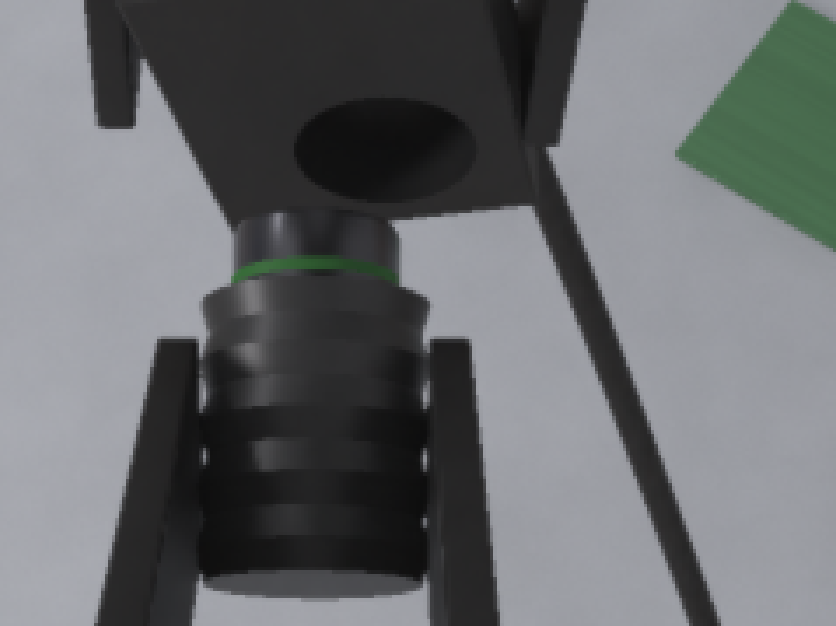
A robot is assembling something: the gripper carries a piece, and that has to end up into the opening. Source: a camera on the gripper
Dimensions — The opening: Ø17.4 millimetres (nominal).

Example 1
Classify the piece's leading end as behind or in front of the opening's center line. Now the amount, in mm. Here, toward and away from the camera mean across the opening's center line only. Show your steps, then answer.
Leading end at x=316, y=232, opening at x=385, y=152
Gap along the axis ≈ 10.9 mm
Pushed straight in, it lands at x=318, y=134
Its miss has a component of 17.3 px toward the viewer
Scale that way ≈ 6.18 px/mm
Offset = 17.3 / 6.18 = 2.8 mm
So: in front, 2.8 mm
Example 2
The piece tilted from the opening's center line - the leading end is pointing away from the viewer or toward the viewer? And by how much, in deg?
toward, 15°
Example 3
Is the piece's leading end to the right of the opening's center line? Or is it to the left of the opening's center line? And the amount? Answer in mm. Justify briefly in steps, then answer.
Leading end at x=316, y=232, opening at x=385, y=152
Gap along the axis ≈ 10.9 mm
Pushed straight in, it lands at x=318, y=134
Its miss has a component of 67.0 px to the left
Scale that way ≈ 10.63 px/mm
Offset = 67.0 / 10.63 = 6.3 mm
So: left, 6.3 mm
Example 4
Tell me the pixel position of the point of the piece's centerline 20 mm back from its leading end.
x=314, y=448
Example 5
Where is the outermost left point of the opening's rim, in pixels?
x=293, y=151
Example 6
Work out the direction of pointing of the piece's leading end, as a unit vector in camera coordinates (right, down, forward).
[0.01, -0.97, 0.24]
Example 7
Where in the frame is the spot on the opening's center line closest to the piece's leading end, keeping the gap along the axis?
x=385, y=249
